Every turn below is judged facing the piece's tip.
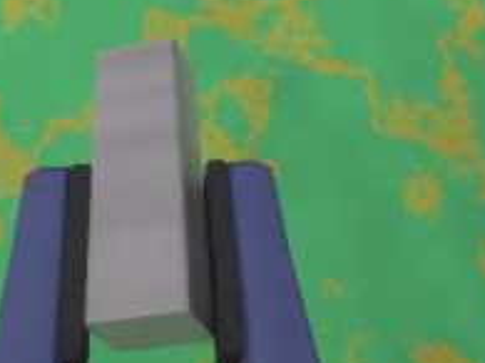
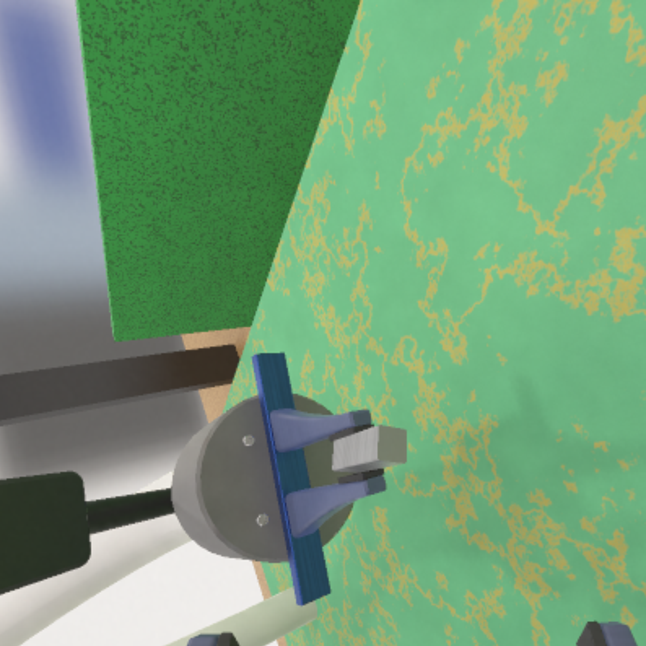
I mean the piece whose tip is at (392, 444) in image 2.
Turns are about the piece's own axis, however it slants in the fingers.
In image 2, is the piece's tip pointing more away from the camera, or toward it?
toward

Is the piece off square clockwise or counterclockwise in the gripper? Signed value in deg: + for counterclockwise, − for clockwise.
-17

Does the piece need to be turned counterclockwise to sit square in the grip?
yes
